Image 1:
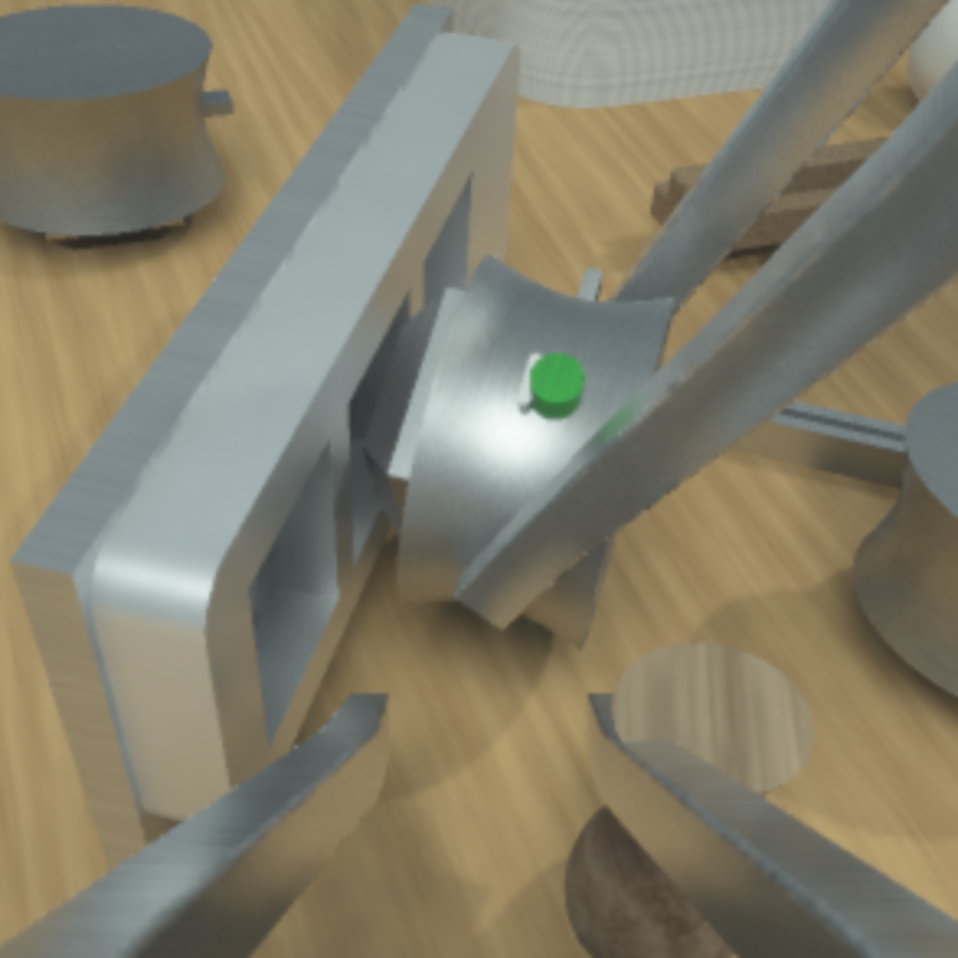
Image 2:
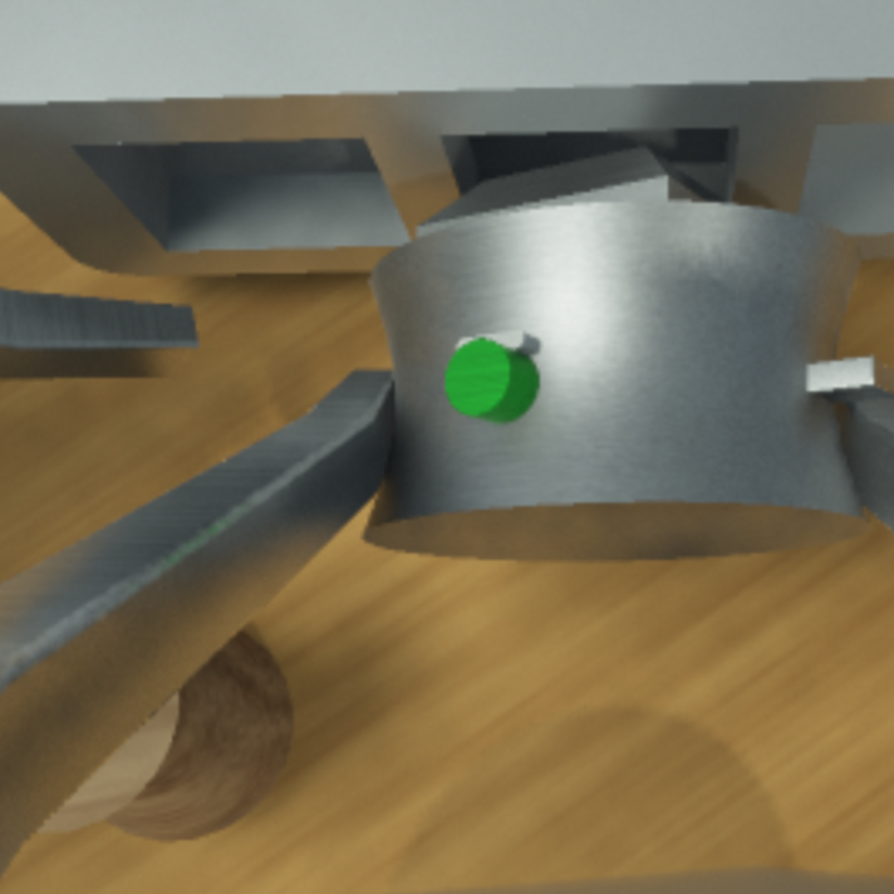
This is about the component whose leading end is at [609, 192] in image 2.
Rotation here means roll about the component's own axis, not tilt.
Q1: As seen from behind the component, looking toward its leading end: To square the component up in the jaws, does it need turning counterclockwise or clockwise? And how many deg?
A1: Clockwise, 30°

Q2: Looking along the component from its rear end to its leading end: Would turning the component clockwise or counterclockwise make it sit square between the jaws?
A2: Clockwise

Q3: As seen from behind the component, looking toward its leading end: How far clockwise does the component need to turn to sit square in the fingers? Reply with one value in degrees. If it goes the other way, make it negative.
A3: 30

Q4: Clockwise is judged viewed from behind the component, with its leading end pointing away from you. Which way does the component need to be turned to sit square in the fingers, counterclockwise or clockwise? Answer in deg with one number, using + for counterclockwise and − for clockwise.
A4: -30
